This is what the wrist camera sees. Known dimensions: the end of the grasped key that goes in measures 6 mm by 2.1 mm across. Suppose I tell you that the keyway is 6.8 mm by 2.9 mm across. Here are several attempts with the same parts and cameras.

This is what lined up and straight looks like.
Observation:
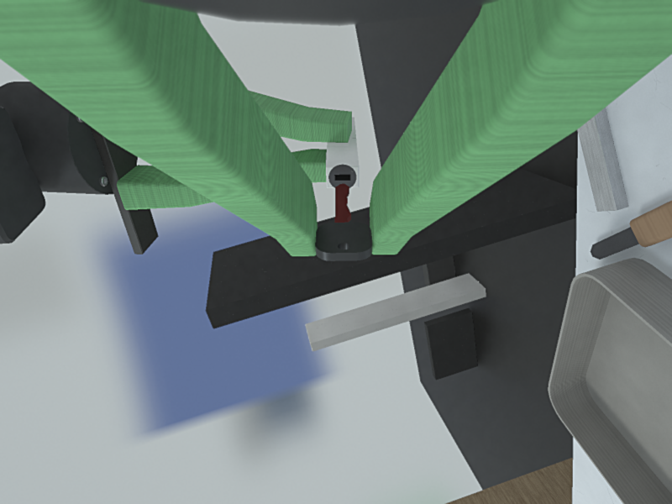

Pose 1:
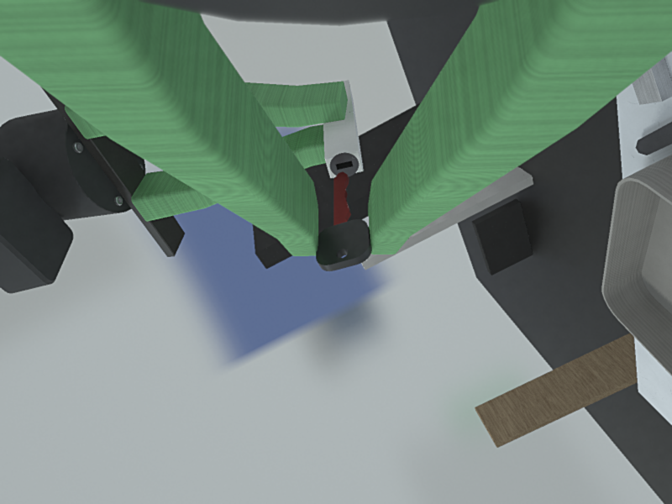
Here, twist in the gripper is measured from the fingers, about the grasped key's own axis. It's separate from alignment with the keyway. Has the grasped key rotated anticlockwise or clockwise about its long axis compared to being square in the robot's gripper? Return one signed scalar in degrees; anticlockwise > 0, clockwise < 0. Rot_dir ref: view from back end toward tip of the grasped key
20
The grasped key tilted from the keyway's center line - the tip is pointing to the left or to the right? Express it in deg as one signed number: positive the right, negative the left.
2
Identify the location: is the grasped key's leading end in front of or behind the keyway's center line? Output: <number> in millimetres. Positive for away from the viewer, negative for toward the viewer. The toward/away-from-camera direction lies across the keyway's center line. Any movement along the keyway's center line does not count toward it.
1.1
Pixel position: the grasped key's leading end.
[341, 174]
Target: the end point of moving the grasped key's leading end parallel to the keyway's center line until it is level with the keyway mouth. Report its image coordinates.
[341, 167]

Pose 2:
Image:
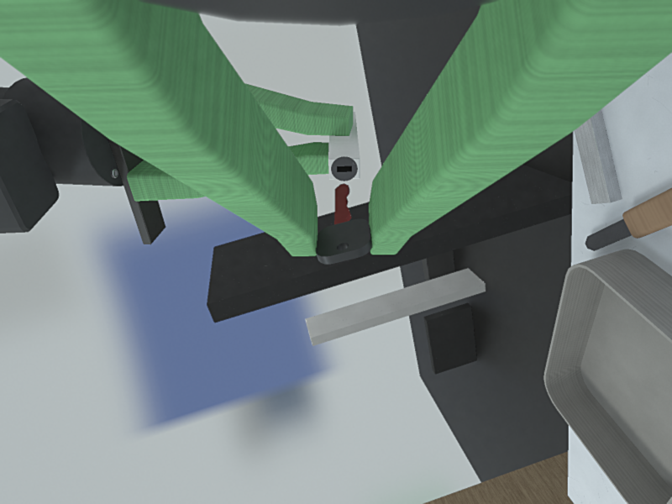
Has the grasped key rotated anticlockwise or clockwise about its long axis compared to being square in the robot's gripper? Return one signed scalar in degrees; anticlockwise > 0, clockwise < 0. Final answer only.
15
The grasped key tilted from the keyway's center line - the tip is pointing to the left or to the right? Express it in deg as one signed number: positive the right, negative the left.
0
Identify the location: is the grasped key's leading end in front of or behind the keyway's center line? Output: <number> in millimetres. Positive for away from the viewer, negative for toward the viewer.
-1.2
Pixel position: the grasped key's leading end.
[342, 186]
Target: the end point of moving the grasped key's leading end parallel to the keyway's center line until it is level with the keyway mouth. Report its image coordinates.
[342, 166]

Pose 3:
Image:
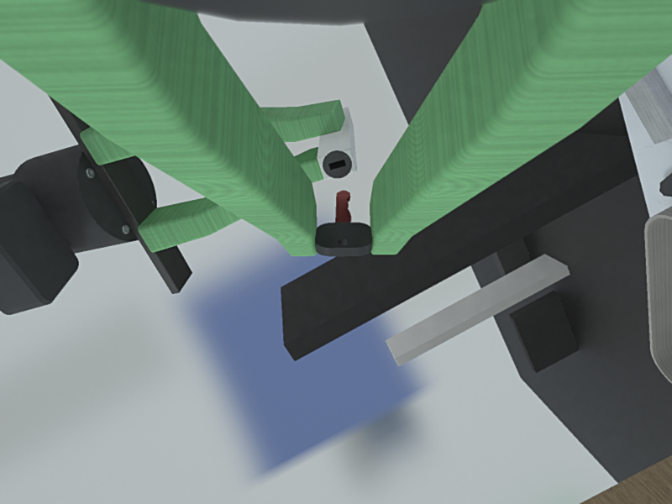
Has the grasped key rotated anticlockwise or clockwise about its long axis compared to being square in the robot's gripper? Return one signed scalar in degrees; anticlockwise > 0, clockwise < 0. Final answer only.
0
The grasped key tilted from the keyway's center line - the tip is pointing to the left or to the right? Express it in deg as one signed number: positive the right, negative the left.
0
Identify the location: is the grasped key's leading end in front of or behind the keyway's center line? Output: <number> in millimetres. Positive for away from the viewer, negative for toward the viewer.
11.5
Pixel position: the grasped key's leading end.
[343, 192]
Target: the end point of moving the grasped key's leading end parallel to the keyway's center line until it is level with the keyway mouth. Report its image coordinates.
[343, 190]

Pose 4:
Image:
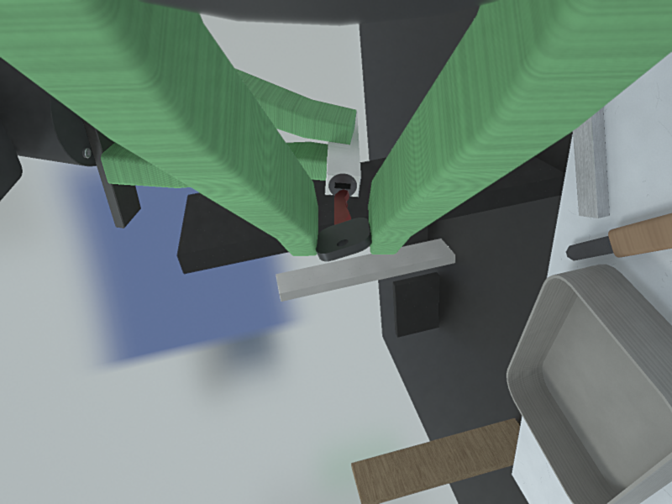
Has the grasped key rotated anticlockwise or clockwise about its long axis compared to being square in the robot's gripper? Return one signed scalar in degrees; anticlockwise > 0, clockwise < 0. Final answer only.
18
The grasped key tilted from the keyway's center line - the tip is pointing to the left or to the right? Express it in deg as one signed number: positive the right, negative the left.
-1
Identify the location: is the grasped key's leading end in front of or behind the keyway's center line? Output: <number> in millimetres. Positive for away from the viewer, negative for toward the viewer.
1.6
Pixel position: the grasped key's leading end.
[342, 192]
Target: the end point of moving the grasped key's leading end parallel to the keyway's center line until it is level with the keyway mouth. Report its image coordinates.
[342, 189]

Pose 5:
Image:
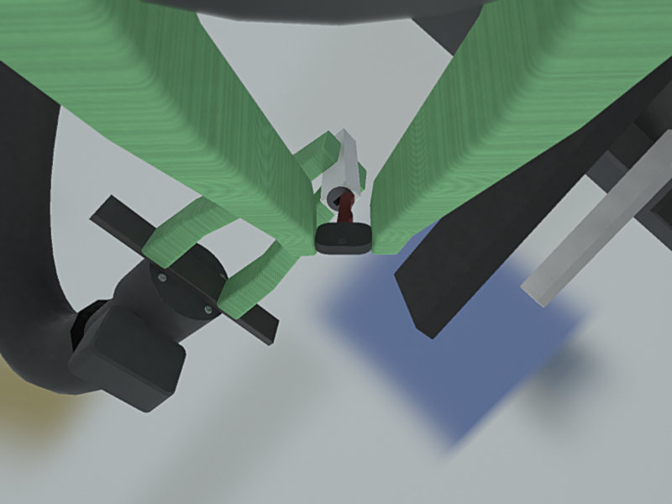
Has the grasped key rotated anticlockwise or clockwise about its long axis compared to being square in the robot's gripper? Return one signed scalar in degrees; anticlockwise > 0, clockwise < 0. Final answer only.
0
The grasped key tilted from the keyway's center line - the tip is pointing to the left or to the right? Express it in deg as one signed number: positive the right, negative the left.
3
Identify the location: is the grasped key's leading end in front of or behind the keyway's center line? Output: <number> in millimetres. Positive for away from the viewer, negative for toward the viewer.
-2.5
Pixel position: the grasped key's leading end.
[348, 194]
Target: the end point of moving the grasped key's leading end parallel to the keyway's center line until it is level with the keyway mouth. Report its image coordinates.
[348, 193]
